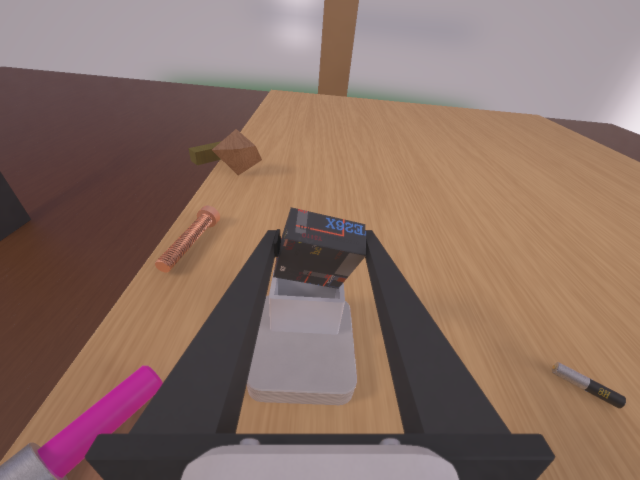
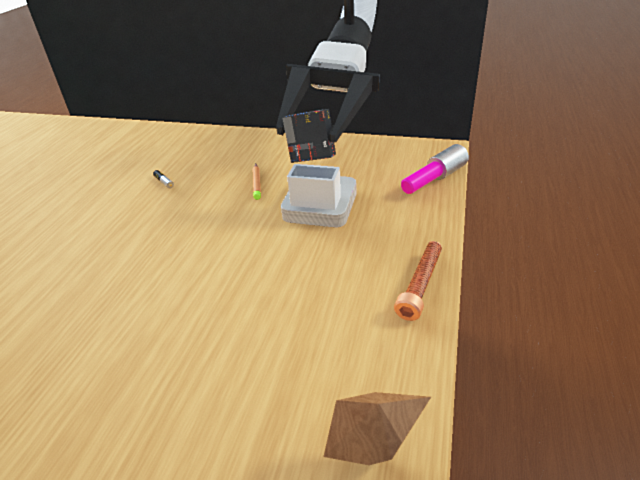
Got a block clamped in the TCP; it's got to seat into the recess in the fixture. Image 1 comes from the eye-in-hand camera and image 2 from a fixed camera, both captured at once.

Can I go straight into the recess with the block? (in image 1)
No. Tilt the block's back end 12° to the left and 19° away from the viewer, pivoting on its lower end. Move the block 1.1 mm to the right. Then push it straight in.
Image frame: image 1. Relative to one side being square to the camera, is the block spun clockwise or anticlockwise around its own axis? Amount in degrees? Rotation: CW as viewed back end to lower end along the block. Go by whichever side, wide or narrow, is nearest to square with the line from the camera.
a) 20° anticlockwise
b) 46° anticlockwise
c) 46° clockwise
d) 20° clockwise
a
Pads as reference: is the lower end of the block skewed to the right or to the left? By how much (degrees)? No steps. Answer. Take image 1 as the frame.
Left, 16°
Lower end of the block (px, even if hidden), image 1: (307, 269)
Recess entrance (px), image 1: (307, 284)
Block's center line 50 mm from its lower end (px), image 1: (328, 231)
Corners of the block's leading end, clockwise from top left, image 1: (278, 250), (338, 262), (337, 288), (273, 276)
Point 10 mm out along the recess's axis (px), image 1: (308, 275)
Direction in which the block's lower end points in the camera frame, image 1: [-0.27, 0.52, 0.81]
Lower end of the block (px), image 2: (313, 158)
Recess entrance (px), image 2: (313, 172)
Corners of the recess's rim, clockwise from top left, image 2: (296, 165), (336, 168), (331, 178), (290, 175)
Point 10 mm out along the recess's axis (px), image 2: (313, 164)
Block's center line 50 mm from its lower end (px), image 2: (305, 113)
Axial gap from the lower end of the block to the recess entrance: 16.7 mm
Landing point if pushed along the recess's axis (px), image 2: (314, 171)
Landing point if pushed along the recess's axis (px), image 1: (306, 285)
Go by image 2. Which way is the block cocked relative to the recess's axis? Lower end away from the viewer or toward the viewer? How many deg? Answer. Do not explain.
Toward, 21°
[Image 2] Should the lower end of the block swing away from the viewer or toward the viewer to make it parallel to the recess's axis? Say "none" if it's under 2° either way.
Away
